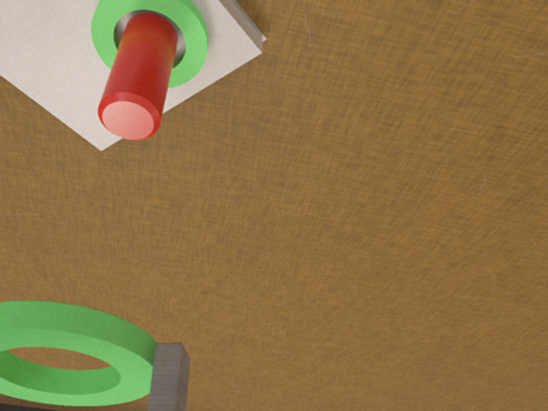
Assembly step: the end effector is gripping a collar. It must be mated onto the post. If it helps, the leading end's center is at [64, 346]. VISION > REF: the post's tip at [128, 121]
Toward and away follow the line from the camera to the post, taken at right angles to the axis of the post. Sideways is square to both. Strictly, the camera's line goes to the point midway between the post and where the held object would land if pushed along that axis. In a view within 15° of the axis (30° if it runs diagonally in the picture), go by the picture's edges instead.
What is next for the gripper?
It's lined up and straight, so guide it straight on.
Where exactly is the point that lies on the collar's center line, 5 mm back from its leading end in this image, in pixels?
[58, 368]
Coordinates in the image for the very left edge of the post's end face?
[102, 113]
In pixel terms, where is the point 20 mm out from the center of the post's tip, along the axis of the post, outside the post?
[116, 164]
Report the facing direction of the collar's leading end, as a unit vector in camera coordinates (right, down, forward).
[0.00, -0.76, 0.65]
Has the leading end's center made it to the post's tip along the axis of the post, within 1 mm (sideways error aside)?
No
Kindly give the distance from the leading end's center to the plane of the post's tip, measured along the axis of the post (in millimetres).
79.3 mm
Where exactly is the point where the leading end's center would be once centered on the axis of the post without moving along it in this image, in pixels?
[65, 347]
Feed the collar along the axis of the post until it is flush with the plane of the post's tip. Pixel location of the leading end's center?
[127, 120]
